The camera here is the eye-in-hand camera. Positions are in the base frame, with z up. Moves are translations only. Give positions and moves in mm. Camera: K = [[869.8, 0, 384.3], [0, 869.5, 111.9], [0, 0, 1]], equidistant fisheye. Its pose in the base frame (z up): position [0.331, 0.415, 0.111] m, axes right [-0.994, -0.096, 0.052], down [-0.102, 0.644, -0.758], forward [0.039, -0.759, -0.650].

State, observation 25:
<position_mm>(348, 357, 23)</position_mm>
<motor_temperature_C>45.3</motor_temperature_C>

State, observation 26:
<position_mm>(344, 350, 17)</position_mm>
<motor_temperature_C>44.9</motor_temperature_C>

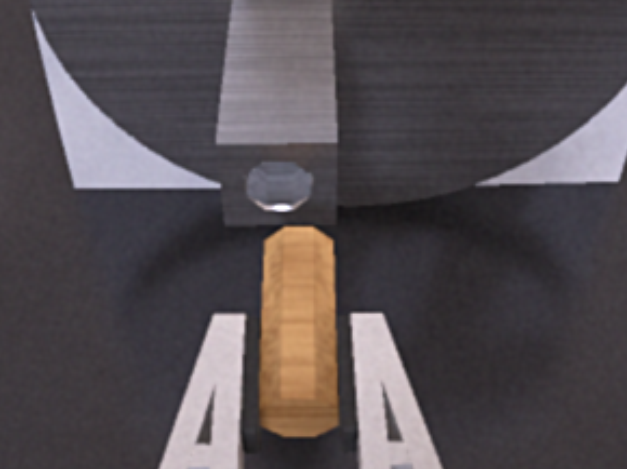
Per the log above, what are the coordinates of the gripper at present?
(344, 350, 17)
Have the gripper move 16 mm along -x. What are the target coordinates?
(328, 350, 17)
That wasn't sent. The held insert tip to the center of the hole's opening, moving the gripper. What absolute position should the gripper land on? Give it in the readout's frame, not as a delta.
(349, 338, 17)
